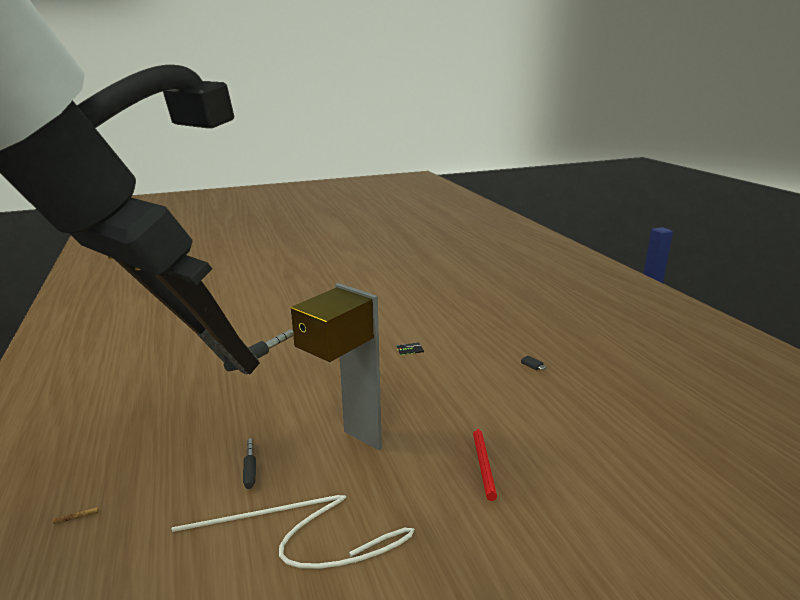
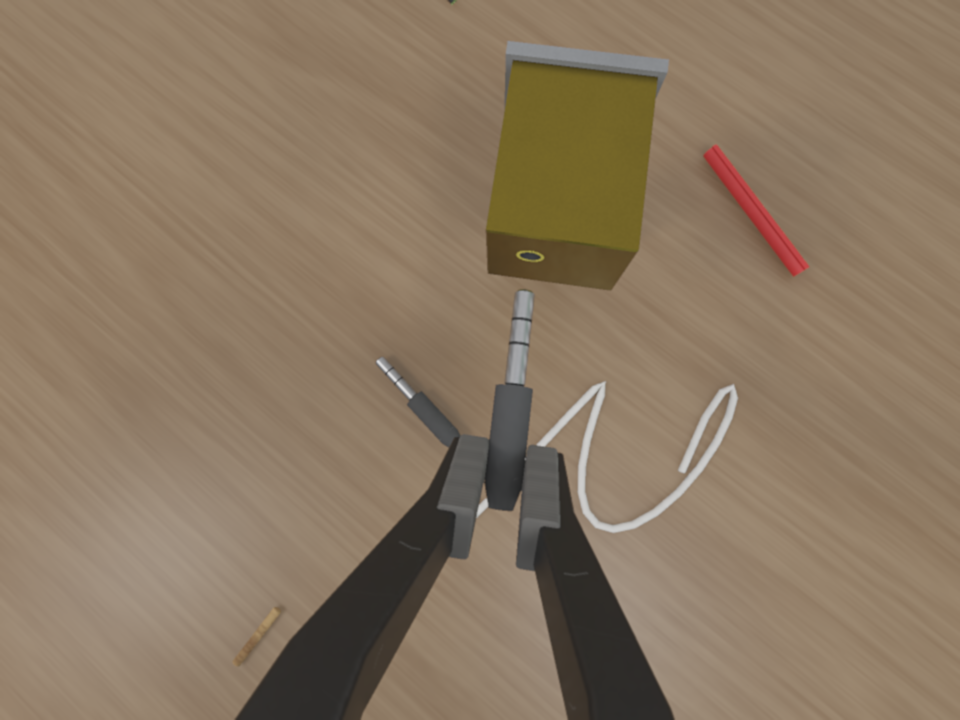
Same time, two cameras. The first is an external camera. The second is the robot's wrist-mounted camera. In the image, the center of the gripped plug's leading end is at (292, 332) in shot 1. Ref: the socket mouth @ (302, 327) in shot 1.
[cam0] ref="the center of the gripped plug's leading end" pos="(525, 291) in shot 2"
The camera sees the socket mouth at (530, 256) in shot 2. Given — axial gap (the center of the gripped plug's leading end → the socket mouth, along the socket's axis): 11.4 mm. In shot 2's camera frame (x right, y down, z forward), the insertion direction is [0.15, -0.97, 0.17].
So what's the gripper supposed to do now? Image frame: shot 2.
It's lined up and straight, so slide it straight in.
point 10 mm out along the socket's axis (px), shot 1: (293, 331)
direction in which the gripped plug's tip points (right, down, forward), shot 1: [0.61, -0.35, 0.71]
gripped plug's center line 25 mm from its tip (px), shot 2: (516, 370)
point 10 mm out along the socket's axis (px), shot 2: (525, 286)
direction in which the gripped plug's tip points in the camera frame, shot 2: [0.12, -0.98, 0.15]
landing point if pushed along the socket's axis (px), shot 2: (530, 256)
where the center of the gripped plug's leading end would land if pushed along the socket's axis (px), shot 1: (302, 327)
